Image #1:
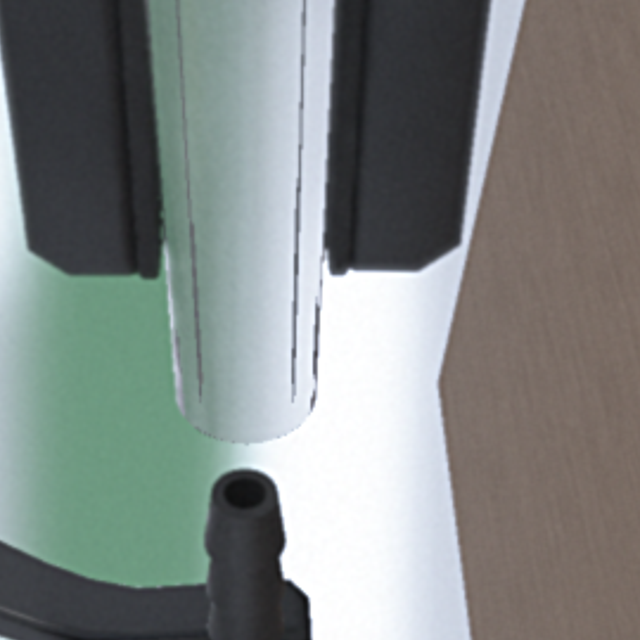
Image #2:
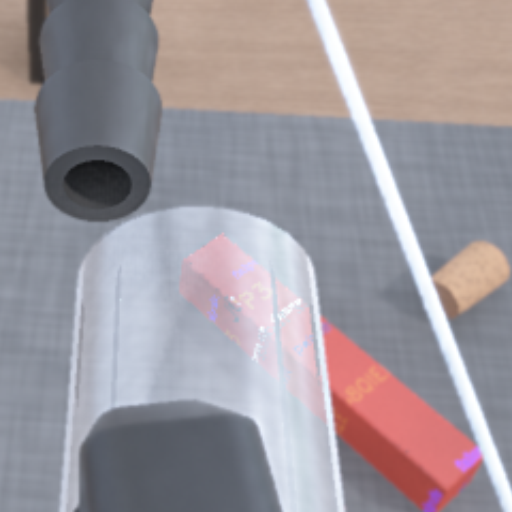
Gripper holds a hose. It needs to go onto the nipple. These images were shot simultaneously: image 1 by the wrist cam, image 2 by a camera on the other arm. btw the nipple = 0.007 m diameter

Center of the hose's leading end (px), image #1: (247, 394)
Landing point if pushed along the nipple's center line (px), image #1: (247, 451)
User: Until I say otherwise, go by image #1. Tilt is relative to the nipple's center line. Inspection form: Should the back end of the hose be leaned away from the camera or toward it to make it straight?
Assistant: The back end should be leaned 2.1° away from the camera.
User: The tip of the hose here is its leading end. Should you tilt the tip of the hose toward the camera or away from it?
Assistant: toward
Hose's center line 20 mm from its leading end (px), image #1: (243, 175)
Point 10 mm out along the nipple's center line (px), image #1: (244, 401)
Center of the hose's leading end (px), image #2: (195, 284)
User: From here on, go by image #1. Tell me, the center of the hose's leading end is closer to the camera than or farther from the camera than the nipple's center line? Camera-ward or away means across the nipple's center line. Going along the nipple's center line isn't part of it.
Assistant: Farther
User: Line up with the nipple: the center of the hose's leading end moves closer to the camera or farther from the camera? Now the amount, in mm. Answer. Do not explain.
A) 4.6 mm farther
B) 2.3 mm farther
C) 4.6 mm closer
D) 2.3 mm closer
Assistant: C
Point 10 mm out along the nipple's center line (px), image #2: (95, 343)
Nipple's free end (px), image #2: (97, 185)
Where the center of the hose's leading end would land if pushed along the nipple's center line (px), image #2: (188, 189)
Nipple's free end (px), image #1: (245, 493)
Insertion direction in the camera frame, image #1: [0.02, 0.65, 0.76]
